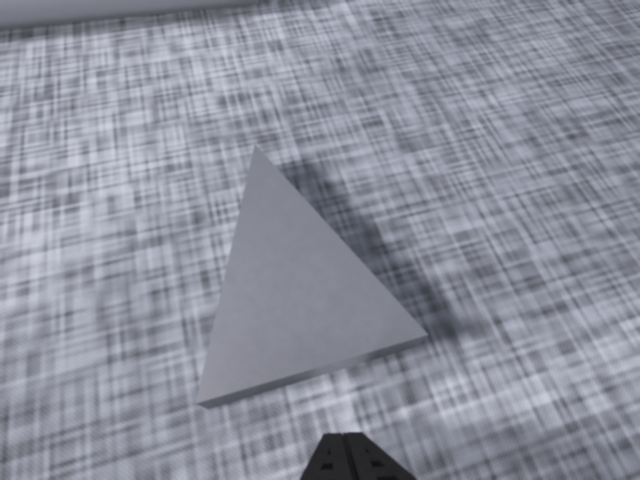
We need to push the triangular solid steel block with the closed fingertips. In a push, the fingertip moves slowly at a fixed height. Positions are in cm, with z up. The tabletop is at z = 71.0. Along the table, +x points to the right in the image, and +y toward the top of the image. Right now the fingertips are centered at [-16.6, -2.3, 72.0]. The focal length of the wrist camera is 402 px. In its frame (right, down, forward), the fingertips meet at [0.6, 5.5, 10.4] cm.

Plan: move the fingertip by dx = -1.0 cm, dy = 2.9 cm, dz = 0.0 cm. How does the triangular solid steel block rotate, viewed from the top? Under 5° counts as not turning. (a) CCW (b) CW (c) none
c
